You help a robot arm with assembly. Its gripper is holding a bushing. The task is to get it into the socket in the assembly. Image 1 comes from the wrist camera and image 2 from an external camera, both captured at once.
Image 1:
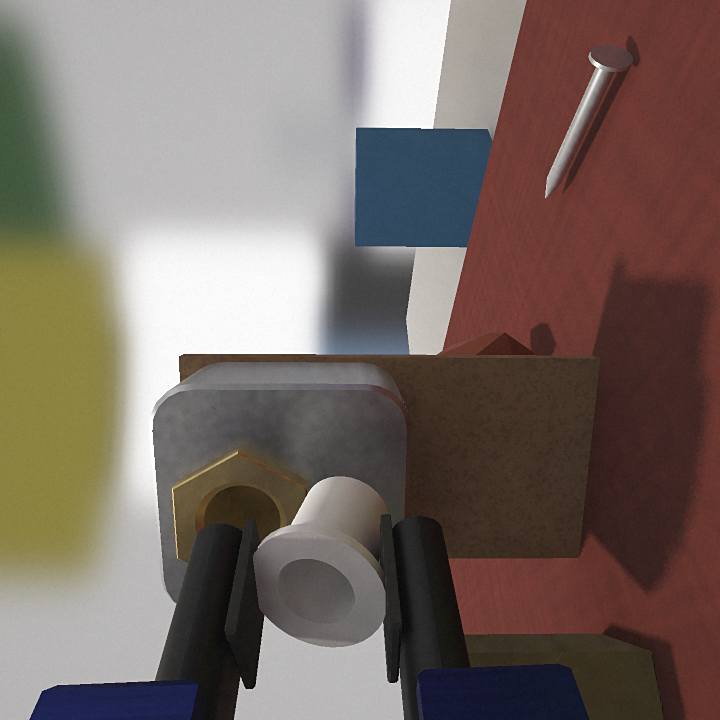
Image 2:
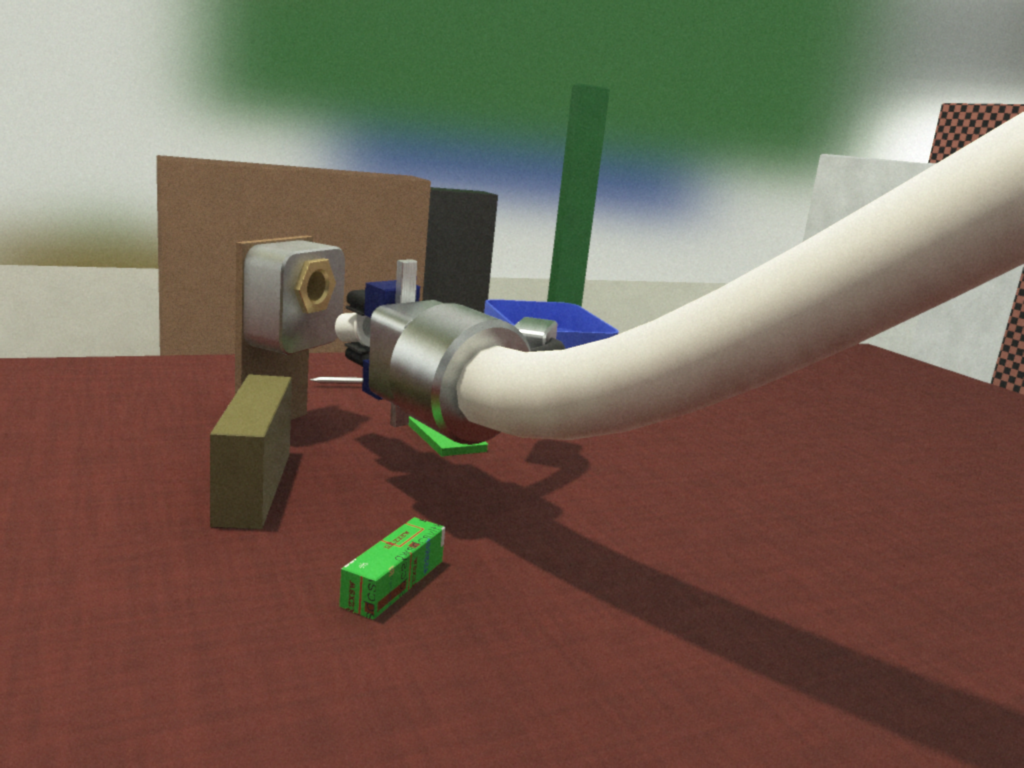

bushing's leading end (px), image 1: (346, 513)
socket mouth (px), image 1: (240, 524)
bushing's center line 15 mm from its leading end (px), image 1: (325, 565)
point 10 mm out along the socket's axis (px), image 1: (230, 548)
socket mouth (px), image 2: (318, 286)
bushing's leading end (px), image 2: (345, 327)
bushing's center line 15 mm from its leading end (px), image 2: (362, 327)
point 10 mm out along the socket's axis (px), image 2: (331, 289)
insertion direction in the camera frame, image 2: [-0.90, -0.21, 0.37]
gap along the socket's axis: 14.2 mm
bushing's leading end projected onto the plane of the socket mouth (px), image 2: (327, 323)
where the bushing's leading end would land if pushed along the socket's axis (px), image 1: (346, 484)
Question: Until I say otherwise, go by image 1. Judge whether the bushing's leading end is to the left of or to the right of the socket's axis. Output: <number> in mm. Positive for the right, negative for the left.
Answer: 22.2
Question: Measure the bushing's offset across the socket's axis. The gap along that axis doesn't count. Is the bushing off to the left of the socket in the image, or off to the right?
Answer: It's off to the right.
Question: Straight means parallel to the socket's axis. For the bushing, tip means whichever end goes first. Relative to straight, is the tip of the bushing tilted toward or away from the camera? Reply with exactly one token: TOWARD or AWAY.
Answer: TOWARD
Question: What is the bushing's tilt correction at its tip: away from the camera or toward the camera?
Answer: The tip needs 11.7° away from the camera.
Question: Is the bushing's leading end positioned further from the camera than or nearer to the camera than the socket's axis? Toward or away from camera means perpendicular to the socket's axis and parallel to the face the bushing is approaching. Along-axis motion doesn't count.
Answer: nearer
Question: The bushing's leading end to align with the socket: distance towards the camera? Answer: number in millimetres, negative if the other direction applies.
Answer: -15.8
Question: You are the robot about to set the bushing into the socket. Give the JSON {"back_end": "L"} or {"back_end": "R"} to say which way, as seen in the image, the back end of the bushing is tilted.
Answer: {"back_end": "L"}
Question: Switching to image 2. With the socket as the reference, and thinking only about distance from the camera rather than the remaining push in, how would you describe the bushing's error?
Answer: Further from the camera than the target
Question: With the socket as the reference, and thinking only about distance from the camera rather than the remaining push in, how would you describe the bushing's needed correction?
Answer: Closer to the camera
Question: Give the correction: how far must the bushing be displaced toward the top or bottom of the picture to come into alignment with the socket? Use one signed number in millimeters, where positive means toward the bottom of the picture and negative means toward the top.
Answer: -21.6 mm
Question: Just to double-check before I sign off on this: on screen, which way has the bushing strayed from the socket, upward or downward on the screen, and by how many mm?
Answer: Downward, 21.6 mm
